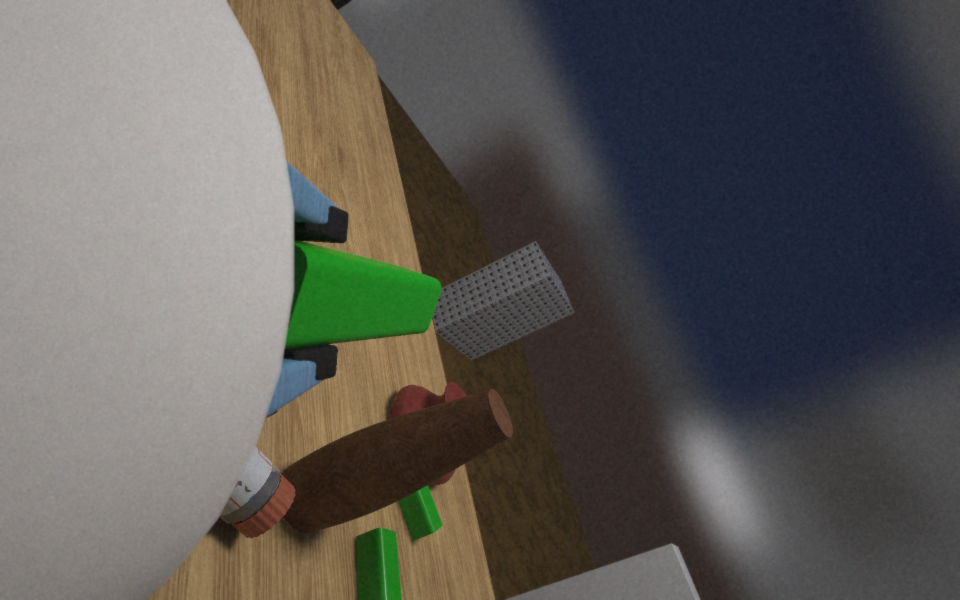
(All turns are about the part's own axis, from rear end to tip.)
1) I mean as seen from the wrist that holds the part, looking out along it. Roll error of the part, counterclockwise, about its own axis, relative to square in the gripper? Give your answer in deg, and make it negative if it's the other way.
-14.2
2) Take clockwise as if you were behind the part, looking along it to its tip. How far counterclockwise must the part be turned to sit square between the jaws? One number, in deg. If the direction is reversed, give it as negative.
14.2
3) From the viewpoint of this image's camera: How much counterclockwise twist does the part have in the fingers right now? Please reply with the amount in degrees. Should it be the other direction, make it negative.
-14.2
